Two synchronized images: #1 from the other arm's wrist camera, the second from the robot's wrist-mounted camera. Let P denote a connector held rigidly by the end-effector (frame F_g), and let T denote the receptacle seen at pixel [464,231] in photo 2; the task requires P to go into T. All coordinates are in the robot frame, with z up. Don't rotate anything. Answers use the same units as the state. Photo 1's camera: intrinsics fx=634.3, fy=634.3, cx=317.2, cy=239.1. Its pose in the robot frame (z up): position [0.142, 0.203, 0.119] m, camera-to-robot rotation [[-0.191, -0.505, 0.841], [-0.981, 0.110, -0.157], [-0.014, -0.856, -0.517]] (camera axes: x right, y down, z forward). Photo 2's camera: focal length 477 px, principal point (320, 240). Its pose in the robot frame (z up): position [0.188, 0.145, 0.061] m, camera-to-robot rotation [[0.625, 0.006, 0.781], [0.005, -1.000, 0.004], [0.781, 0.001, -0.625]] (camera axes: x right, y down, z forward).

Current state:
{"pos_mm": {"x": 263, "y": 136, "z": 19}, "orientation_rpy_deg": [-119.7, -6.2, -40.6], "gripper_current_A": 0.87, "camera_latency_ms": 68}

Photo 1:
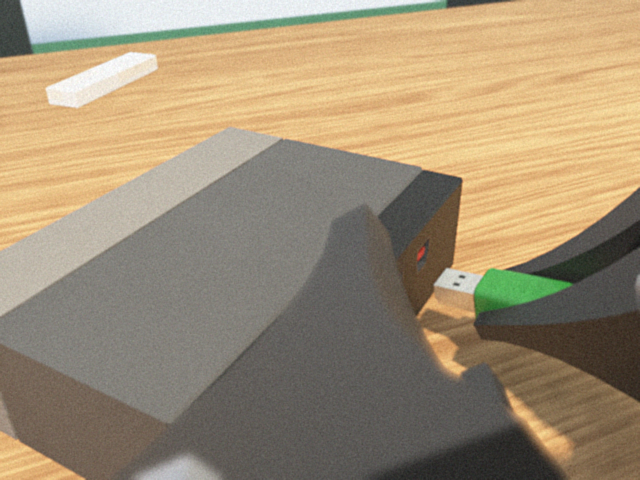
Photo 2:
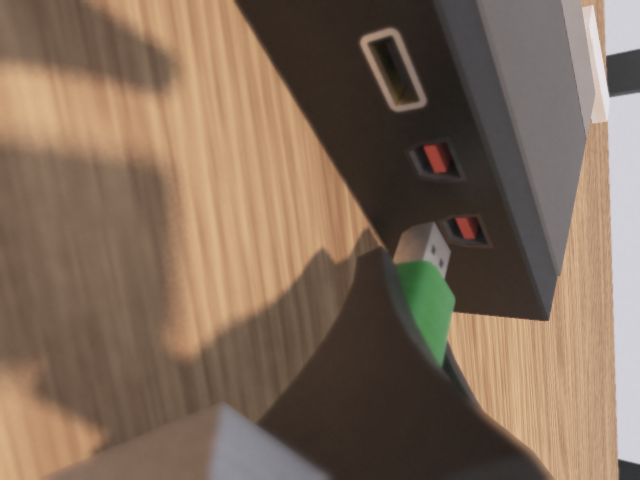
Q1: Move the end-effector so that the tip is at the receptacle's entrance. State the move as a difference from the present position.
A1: {"x": 11, "y": 2, "z": 4}
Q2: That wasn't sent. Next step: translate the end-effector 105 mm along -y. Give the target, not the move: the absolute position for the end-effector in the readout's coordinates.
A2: {"x": 263, "y": 31, "z": 19}
